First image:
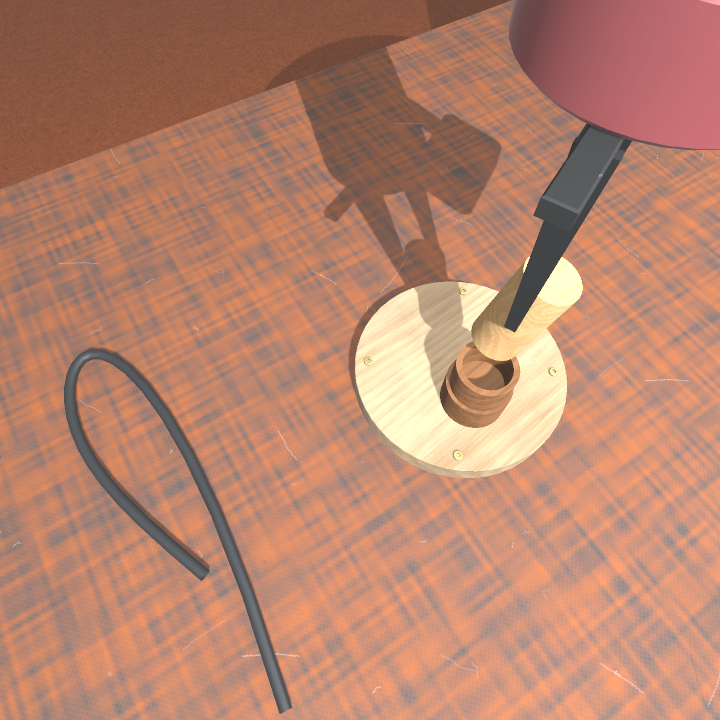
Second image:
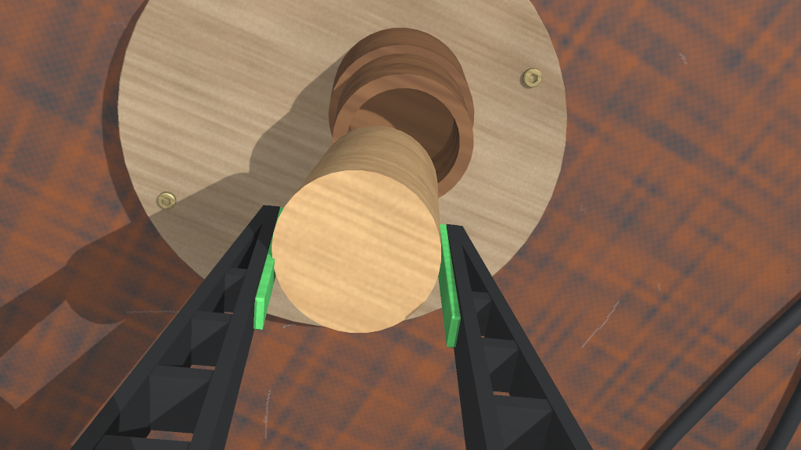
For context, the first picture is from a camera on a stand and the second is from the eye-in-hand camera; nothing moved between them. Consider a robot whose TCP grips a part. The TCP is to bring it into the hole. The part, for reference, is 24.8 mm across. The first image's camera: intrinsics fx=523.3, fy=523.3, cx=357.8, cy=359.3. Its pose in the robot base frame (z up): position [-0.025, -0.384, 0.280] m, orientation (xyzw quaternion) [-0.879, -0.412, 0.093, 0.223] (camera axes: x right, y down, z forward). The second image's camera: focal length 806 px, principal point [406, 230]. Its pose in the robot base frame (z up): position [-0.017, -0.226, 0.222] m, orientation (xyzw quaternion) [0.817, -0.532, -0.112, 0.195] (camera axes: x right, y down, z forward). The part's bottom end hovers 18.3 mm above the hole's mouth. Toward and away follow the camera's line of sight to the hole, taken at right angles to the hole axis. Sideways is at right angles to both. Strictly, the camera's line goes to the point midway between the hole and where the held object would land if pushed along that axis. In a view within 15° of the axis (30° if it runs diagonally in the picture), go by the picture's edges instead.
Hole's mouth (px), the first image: [488, 366]
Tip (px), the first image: [496, 336]
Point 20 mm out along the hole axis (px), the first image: [498, 347]
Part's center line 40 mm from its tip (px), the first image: [540, 290]
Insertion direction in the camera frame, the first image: [-0.02, 0.47, 0.88]
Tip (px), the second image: [377, 186]
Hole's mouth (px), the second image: [403, 143]
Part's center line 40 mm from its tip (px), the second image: [361, 237]
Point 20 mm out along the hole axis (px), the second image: [405, 176]
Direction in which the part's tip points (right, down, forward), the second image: [0.03, -0.25, 0.97]
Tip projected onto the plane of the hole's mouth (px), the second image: [377, 154]
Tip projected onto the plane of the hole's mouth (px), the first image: [486, 355]

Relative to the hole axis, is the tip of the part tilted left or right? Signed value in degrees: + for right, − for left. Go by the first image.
-11

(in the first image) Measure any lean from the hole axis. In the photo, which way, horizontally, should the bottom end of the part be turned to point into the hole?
Right

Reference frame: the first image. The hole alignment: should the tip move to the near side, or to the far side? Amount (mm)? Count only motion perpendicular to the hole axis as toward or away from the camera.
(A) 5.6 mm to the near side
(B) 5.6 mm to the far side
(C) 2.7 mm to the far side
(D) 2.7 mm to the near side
A

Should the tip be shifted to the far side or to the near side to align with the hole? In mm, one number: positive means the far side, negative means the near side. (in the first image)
-5.6

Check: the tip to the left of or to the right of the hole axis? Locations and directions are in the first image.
Left

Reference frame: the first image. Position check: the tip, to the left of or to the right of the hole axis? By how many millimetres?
Left, 3.1 mm

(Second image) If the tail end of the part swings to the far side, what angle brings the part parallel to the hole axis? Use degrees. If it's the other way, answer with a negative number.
11

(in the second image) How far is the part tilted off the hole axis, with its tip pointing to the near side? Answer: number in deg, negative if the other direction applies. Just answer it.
-11

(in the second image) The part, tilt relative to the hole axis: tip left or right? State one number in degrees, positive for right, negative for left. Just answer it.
3

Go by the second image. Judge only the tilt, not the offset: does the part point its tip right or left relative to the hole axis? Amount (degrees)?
Right, 3 degrees
